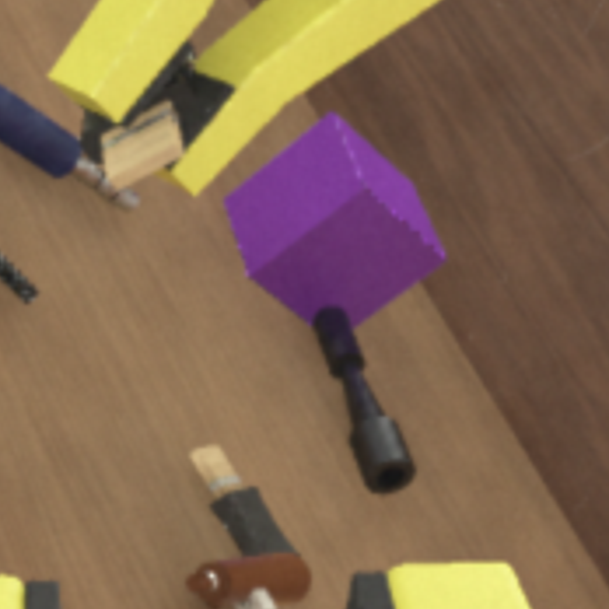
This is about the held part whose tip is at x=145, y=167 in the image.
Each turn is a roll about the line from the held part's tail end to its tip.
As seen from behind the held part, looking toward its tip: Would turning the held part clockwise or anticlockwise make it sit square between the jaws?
Clockwise
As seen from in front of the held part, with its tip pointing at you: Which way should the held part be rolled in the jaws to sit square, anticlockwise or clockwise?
Anticlockwise
